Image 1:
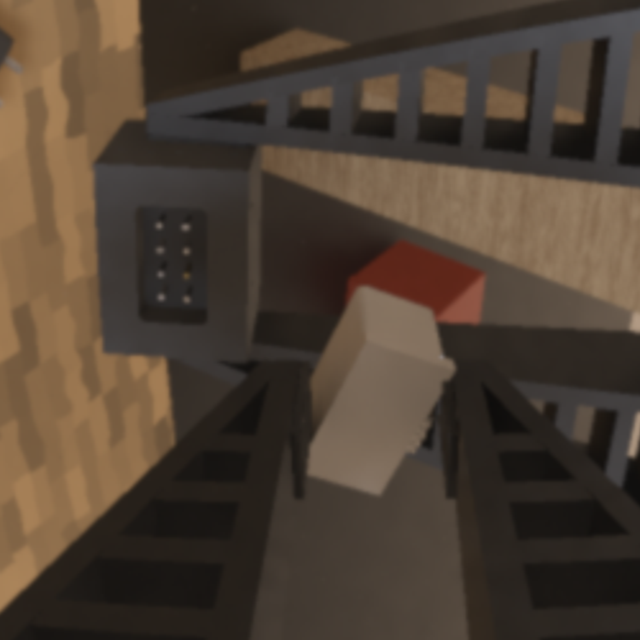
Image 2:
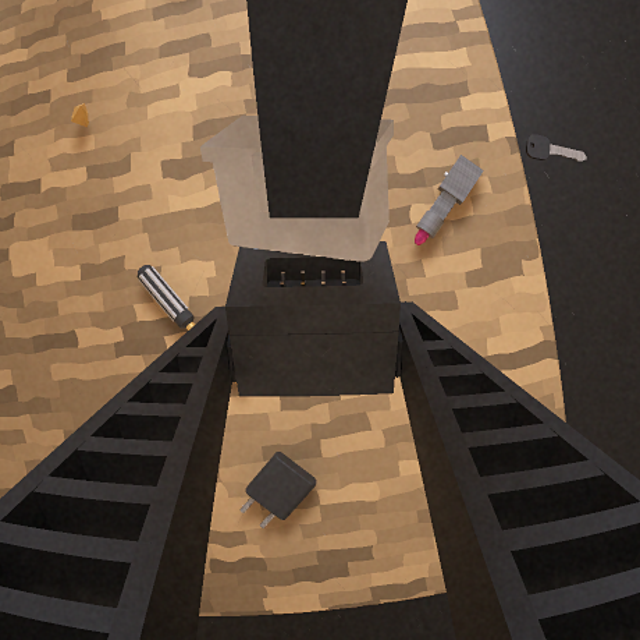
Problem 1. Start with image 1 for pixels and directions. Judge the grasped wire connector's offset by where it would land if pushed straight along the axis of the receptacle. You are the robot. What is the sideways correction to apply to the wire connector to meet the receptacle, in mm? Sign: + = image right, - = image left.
-29.7 mm
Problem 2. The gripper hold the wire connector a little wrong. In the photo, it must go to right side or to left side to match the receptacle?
Left side
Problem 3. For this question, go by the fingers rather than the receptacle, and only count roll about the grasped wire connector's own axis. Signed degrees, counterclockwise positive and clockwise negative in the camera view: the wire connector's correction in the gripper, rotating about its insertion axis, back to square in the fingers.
25°
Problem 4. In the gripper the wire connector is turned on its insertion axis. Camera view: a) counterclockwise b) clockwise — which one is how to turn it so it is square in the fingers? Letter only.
a
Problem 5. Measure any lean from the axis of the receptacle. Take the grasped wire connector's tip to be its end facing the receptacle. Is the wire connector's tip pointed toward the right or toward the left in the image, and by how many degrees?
Toward the left, 3°
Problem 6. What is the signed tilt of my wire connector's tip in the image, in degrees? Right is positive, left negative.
-3°
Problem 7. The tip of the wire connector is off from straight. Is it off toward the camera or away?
toward
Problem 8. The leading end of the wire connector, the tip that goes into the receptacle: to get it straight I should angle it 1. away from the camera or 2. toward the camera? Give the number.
1
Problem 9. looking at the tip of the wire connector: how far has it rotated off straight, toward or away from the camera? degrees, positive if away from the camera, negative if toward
-4°
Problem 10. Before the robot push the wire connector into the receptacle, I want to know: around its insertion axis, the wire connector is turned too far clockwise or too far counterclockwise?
Too far clockwise
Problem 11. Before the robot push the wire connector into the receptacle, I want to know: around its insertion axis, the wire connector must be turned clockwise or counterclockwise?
Counterclockwise
